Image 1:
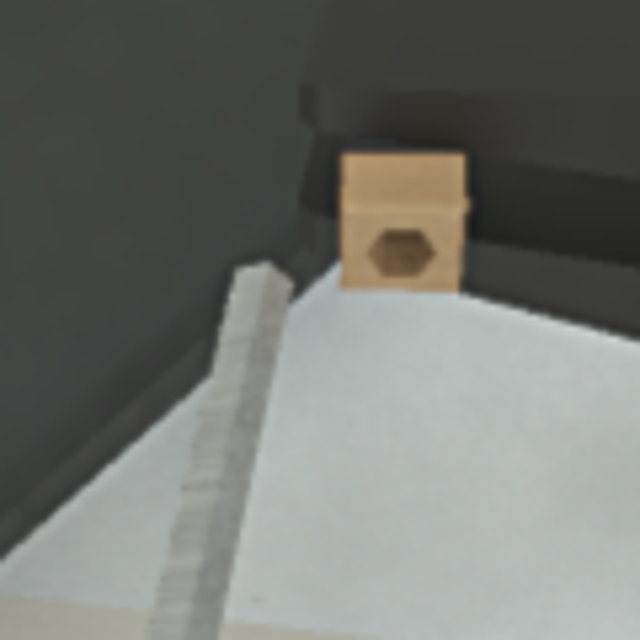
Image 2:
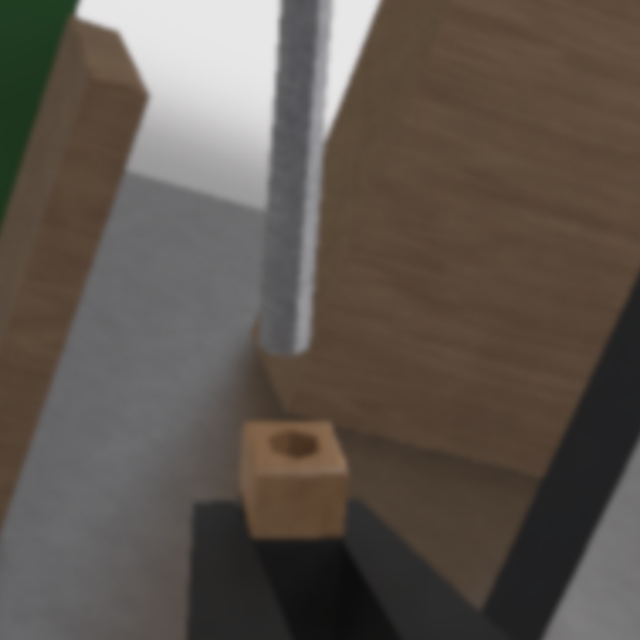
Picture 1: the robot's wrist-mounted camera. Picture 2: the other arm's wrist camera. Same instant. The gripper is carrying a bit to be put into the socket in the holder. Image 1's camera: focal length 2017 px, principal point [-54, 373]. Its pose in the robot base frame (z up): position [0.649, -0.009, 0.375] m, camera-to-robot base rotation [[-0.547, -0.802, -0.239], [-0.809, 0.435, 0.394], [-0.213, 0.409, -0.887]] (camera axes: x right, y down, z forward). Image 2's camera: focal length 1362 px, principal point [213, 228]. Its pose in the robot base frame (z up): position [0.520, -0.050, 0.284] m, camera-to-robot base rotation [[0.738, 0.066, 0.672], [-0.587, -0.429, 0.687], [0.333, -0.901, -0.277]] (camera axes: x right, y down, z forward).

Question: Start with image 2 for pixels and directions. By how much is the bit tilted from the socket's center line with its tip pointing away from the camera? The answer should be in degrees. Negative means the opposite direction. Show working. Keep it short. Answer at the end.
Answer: If it were straight, the bit would be seen about 64° from end-on
It's seen about 70° from end-on
Its back end leans 70 - 64 = 6° away from the camera, so its tip points toward the camera
So: -6

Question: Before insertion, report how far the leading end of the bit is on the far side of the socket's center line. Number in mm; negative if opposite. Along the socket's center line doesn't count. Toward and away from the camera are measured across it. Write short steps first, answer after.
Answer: Image 2: tip at [282, 348], socket at [294, 444]
Image 1: tip at [262, 286], socket at [401, 253]
Let g be the gap along the axis, d the offset away from image 2's camera, and s the offset to the right in image 2
s ≈ -1.7 mm
In image 2 it looks 8.4 mm out along the axis: 0.87 g + 0.5 d = 8.4
In image 1 it looks -9.5 mm across the axis (right is positive): -0.97 d + 0.25 s = -9.5
Solving: g = 4.3 mm, d = 9.4 mm
So: 9.4

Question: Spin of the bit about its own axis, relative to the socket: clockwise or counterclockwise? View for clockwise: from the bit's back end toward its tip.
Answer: counterclockwise

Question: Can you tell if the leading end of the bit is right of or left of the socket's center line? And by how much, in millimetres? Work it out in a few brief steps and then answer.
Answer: Tip at [282, 348], socket at [294, 444]
Gap along the axis ≈ 4.3 mm
Pushed straight in, it lands at [279, 390]
Its miss has a component of 18.7 px left
Scale that way ≈ 11.31 px/mm
Offset = 18.7 / 11.31 = 1.7 mm
So: left, 1.7 mm

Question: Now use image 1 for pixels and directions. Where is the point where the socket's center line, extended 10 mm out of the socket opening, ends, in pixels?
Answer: [402, 344]

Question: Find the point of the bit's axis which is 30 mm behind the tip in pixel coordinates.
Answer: [191, 595]

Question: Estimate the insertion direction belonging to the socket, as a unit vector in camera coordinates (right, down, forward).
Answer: [0.16, -0.66, 0.73]

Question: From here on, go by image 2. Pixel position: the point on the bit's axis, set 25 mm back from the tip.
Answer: [301, 73]

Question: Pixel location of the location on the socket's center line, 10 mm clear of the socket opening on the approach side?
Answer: [302, 337]

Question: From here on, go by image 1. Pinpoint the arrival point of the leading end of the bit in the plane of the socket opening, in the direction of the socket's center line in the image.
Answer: [264, 248]
